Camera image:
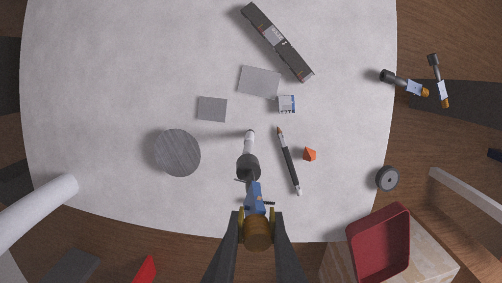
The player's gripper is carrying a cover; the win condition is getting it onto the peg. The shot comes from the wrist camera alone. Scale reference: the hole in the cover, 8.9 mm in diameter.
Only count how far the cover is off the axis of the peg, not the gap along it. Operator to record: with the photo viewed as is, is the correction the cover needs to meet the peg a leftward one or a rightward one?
Leftward
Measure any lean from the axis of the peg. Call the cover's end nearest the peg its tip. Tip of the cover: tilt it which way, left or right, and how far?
7° to the right
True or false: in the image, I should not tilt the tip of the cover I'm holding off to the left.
True
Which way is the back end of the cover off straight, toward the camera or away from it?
Away from the camera, by 4°.
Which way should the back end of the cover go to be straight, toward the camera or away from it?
Toward the camera, by 4°.
